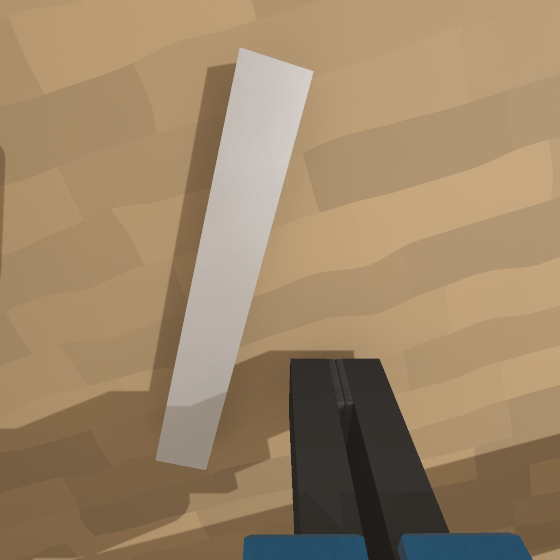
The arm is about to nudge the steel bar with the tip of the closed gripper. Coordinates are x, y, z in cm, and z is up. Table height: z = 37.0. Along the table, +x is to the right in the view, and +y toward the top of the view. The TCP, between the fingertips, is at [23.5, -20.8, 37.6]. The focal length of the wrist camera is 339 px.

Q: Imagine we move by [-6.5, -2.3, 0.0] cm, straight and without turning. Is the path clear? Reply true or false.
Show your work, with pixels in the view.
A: Path of the gripper's tip: [331, 384] to [156, 436]
Height above the table: 0.6 cm to 0.6 cm
After 2.2 cm, a finger hits the steel bar at [229, 377].
Answer: false

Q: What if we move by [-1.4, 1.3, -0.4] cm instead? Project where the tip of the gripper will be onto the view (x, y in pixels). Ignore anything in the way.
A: [293, 345]

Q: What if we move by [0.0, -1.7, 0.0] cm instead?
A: [329, 422]
